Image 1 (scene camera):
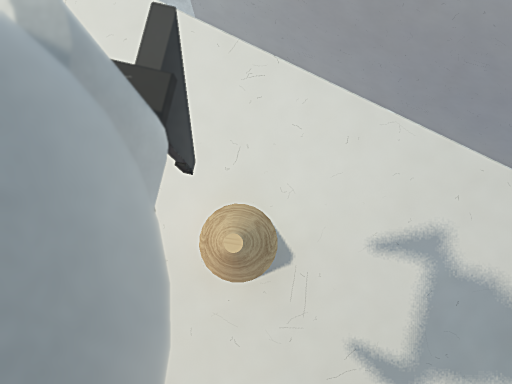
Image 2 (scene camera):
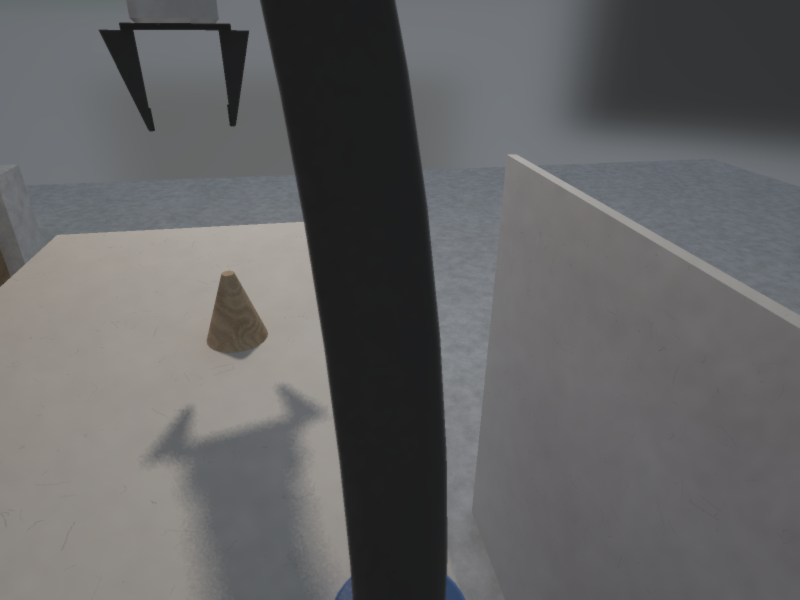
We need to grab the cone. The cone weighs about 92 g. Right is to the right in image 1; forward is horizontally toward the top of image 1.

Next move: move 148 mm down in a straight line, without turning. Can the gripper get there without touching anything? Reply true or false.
true
